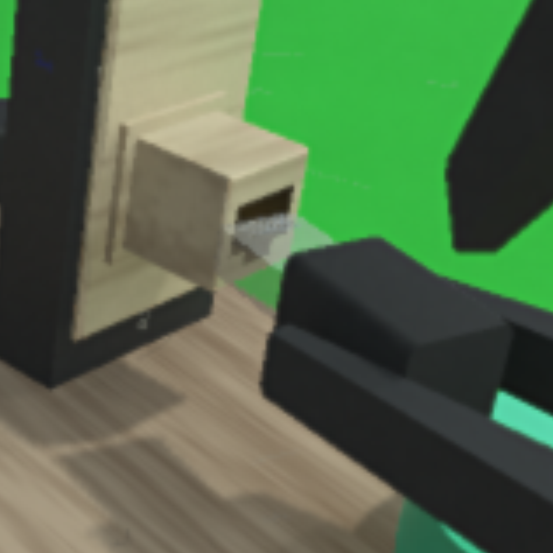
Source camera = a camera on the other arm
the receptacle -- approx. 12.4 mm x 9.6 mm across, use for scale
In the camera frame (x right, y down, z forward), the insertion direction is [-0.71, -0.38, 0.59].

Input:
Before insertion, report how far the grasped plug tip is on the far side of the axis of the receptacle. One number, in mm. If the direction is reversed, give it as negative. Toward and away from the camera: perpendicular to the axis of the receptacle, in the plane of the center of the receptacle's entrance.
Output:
-4.6

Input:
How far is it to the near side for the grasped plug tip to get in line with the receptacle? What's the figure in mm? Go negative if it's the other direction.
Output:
-4.6

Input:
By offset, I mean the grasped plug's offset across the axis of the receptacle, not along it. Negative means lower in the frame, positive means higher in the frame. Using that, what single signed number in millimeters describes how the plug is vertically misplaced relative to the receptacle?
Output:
-3.0 mm

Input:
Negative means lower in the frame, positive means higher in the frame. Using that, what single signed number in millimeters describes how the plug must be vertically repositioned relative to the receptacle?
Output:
+3.0 mm

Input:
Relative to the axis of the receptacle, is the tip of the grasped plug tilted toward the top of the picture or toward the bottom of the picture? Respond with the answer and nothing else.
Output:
up

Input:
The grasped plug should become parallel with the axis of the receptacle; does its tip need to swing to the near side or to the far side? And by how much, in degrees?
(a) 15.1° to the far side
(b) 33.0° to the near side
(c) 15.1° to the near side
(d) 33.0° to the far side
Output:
c
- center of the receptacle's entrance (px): [262, 220]
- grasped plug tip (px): [253, 241]
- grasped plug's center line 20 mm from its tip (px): [349, 313]
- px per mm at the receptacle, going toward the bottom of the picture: 7.6
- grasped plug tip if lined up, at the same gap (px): [279, 227]
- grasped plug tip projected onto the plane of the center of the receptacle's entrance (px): [236, 233]
